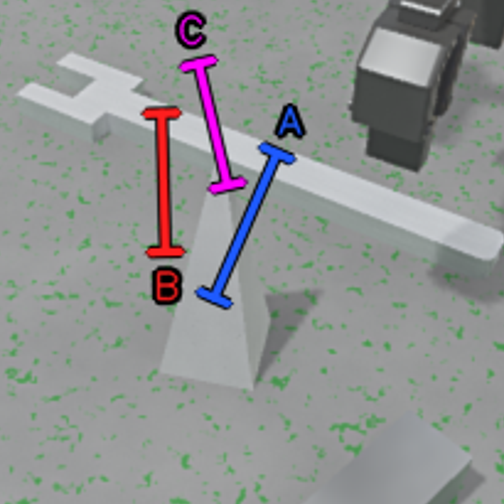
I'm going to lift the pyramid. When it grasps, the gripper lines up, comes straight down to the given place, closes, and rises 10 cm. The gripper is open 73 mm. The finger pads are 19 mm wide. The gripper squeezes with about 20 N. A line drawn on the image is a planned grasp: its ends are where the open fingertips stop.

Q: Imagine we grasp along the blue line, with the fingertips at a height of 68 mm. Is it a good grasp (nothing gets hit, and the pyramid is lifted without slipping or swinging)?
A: Yes
